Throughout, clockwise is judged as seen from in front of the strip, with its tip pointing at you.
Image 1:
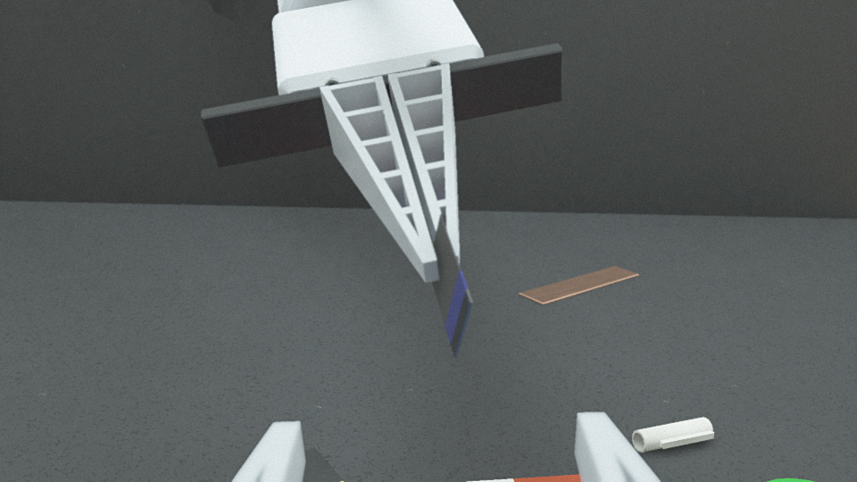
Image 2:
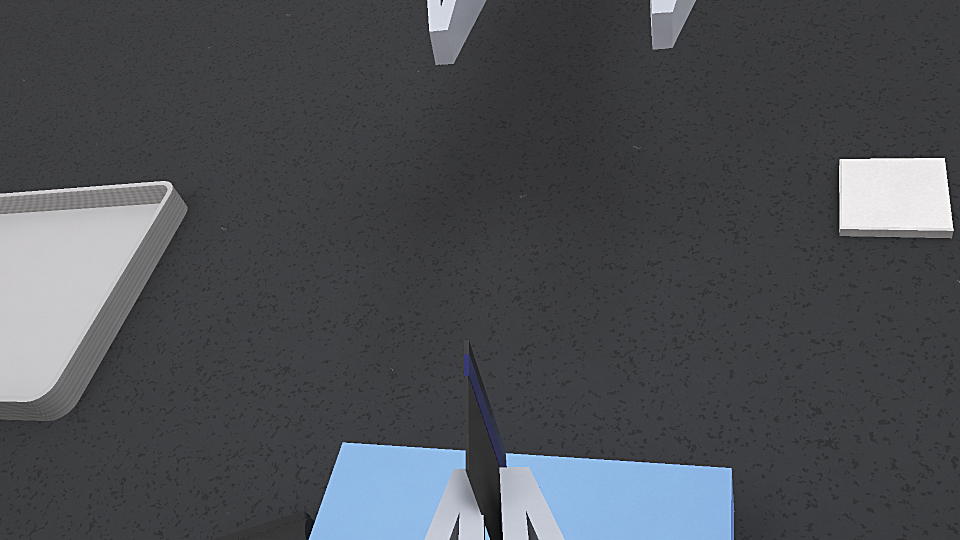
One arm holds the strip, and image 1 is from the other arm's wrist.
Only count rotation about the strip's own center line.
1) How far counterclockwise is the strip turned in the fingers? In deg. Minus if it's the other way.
-14
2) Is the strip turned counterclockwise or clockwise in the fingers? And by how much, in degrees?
Clockwise, 14 degrees
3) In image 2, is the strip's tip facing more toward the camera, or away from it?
Away
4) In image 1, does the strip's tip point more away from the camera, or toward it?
Toward
